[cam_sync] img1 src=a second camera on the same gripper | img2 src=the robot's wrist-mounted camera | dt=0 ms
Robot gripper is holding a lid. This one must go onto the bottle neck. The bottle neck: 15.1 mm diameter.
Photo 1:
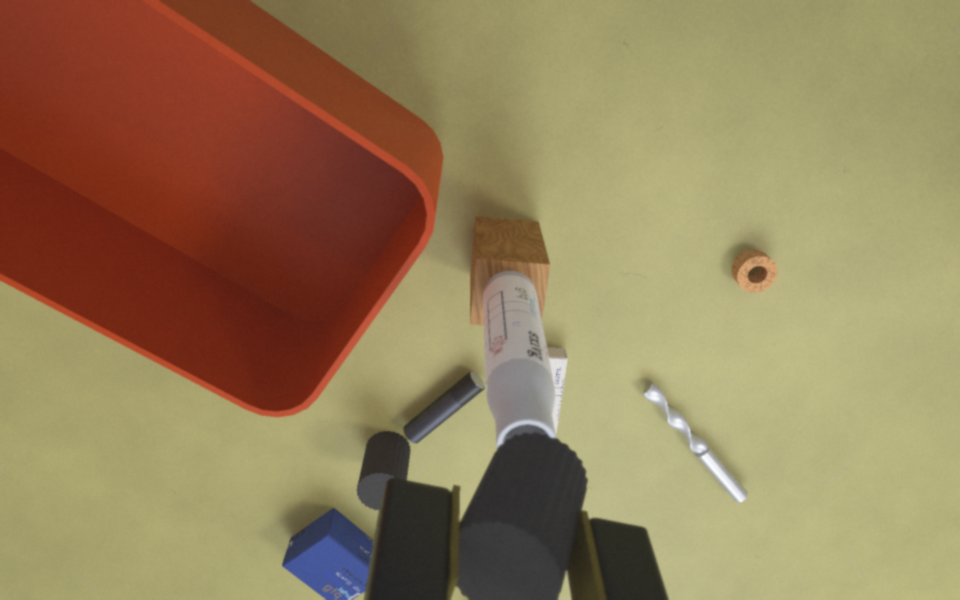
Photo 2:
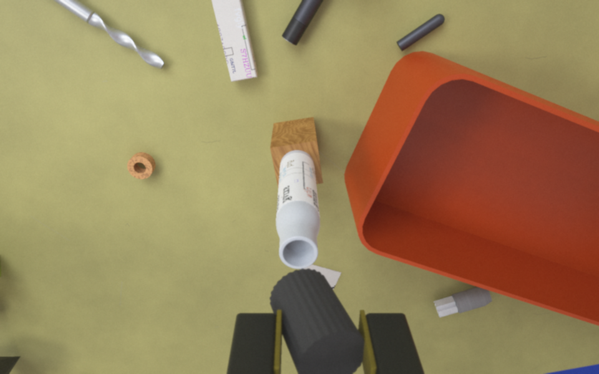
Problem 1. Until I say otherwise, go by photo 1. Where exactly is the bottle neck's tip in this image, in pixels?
(526, 444)
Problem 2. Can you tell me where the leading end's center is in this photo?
(538, 475)
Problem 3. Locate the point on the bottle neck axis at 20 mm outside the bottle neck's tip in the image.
(533, 500)
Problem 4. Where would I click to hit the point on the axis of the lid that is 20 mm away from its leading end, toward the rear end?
(517, 533)
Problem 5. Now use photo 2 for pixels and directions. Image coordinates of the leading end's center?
(299, 293)
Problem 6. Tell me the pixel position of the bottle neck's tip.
(298, 253)
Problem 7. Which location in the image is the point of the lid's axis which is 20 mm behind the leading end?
(319, 333)
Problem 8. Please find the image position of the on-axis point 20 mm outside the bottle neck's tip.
(299, 286)
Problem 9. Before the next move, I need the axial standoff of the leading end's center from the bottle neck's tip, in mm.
17.6
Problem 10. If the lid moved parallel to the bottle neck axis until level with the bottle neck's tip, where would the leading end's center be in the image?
(298, 264)
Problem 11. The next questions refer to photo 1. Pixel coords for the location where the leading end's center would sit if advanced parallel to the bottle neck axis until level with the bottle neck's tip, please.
(532, 427)
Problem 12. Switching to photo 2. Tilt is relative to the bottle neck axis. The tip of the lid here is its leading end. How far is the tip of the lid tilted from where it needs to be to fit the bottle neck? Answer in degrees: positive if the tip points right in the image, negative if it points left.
-18°
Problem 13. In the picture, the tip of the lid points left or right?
left
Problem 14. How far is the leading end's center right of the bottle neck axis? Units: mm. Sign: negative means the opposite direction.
0.0
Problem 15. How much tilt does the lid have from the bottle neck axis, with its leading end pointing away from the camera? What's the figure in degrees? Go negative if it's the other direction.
-1
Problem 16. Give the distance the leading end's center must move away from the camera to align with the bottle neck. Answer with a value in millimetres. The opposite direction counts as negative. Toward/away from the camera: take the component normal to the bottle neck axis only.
-5.2
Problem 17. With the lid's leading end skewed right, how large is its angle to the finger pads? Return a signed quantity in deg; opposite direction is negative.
-18
